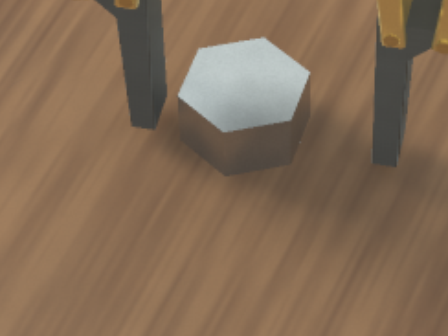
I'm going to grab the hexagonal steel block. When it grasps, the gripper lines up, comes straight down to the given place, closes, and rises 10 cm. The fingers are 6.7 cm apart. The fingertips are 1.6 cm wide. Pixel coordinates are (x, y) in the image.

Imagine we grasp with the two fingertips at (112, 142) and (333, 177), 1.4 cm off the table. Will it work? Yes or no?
No
